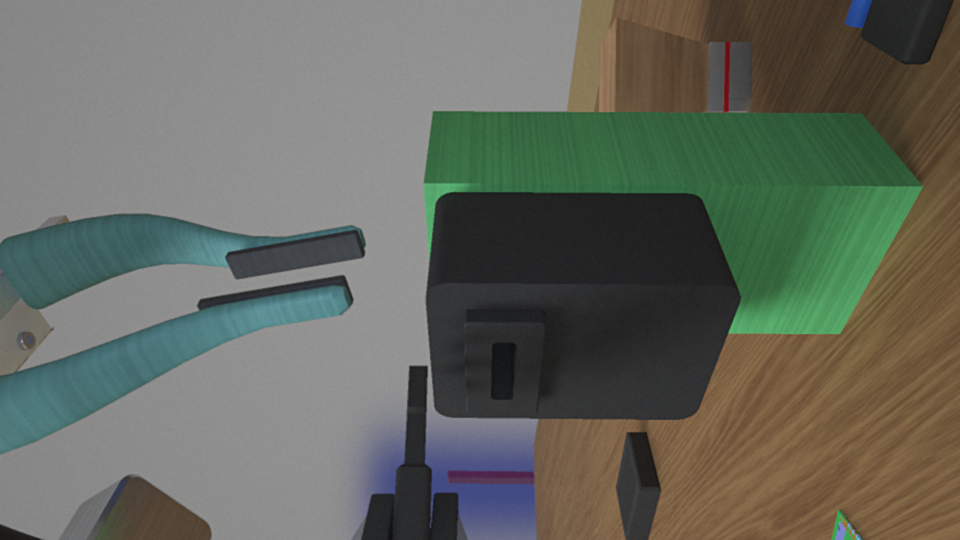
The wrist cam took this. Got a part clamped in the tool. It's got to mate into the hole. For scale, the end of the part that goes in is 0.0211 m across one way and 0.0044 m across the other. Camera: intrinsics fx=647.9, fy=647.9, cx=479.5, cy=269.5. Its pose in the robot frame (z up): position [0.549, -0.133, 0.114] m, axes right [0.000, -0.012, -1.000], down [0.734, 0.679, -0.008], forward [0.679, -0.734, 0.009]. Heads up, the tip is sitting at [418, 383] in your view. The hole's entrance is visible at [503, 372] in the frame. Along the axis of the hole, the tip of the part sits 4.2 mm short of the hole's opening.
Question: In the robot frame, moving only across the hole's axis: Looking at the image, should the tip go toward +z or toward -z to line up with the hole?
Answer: -z
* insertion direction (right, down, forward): [0.01, -0.68, 0.73]
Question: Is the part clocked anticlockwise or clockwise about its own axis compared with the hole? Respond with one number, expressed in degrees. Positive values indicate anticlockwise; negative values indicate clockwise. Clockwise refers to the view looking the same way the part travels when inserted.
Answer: -4
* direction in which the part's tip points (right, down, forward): [-0.02, -0.82, 0.57]
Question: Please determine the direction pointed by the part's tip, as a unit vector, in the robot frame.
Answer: [-0.22, -0.98, 0.03]
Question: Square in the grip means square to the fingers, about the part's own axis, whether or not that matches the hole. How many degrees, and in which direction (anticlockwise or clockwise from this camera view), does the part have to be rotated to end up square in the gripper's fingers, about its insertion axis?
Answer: 4°, anticlockwise
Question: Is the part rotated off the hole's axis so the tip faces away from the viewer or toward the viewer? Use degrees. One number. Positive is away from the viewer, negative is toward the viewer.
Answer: -12
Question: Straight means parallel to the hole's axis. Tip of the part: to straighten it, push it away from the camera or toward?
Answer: Away
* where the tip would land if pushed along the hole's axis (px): [419, 369]
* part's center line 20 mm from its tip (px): [415, 465]
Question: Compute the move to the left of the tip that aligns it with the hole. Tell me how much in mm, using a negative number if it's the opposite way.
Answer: -20.6
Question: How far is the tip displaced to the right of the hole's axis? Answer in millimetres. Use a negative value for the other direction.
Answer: -20.6
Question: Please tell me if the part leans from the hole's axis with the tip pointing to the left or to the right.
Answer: left
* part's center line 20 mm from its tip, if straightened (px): [411, 457]
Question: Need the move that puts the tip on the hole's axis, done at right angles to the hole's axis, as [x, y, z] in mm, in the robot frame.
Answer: [1.1, 0.0, -20.6]
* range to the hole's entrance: 16.2 cm
